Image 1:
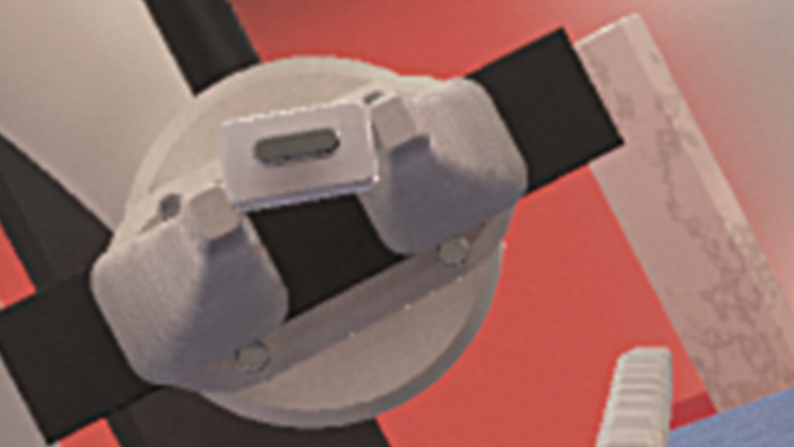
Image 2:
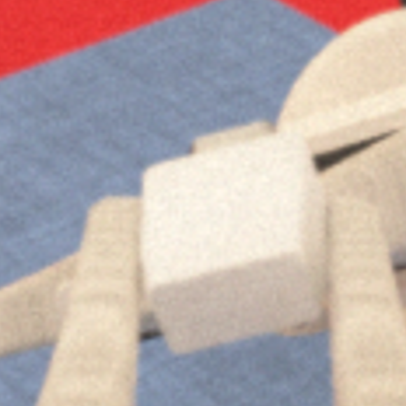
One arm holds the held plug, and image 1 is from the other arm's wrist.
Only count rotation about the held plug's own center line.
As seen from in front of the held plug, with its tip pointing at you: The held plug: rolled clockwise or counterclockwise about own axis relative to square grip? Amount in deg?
Clockwise, 18°
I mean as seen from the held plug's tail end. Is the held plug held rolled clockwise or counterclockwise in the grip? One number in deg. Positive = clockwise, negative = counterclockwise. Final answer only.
-18
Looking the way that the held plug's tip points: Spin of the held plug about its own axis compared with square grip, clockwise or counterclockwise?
Counterclockwise
